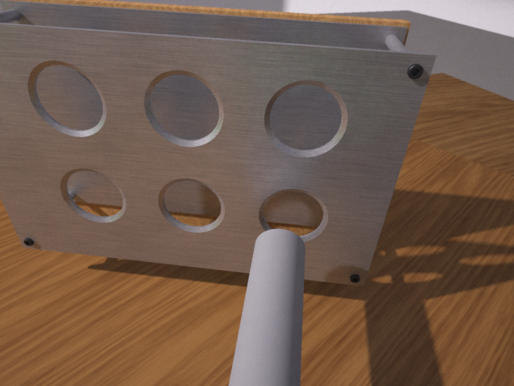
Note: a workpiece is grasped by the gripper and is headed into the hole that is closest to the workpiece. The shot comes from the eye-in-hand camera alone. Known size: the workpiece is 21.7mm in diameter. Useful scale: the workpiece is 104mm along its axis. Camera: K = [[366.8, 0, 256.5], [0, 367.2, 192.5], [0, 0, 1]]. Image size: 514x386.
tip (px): (280, 247)
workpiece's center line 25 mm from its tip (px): (274, 295)
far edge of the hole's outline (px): (291, 239)
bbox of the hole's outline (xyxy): [263, 192, 323, 239]
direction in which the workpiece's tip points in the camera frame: [0.13, -0.61, 0.78]
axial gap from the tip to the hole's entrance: 14.4 mm
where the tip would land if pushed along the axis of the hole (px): (281, 225)

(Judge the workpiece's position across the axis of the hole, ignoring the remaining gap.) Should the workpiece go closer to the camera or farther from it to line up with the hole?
Closer

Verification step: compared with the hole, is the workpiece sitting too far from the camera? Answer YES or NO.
YES

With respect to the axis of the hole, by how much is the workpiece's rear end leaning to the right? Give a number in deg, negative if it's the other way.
-1

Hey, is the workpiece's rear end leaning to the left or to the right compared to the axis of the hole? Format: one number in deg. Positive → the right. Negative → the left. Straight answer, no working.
-1

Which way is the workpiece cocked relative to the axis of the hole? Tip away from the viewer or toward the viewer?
toward

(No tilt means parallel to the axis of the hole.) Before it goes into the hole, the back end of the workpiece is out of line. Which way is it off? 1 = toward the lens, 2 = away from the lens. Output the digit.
2
